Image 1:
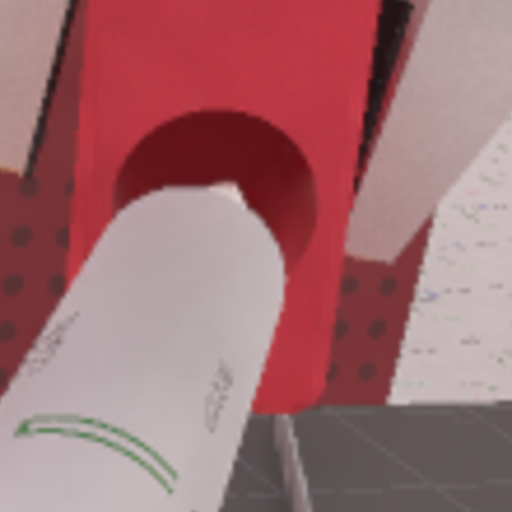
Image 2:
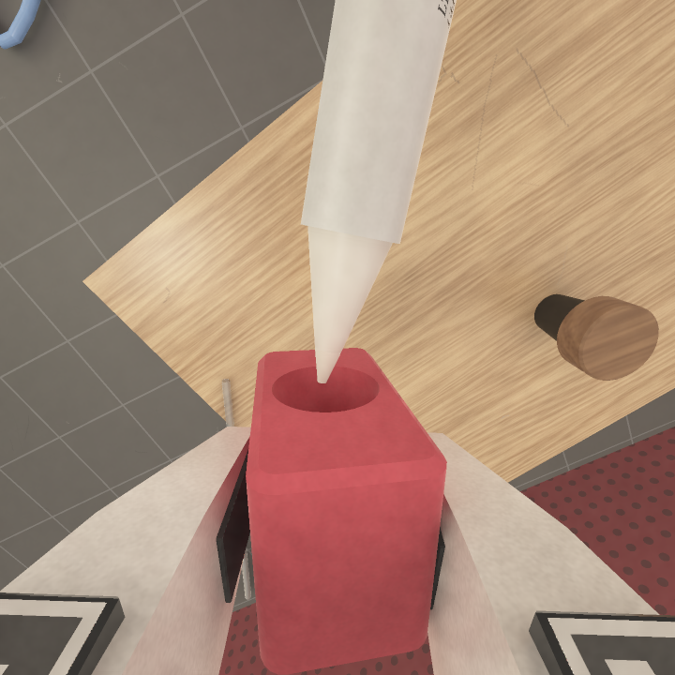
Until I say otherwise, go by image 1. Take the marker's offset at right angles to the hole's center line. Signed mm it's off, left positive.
-1.9 mm
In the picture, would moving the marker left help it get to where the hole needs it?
Yes
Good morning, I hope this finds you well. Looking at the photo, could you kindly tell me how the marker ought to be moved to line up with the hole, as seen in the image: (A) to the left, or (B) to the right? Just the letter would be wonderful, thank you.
A
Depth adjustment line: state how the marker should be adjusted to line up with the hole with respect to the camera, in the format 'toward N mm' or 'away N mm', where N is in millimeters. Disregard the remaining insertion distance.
away 2.7 mm
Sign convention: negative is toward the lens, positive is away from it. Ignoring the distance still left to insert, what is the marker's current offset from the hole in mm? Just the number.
-2.7
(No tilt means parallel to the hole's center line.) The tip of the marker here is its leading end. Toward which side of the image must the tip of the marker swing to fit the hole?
Left
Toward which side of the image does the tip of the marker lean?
Right
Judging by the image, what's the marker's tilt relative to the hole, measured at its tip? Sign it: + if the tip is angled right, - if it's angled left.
10°
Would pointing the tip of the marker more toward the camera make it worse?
No
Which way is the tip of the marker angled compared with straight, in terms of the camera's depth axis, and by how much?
Away from the camera, 3°
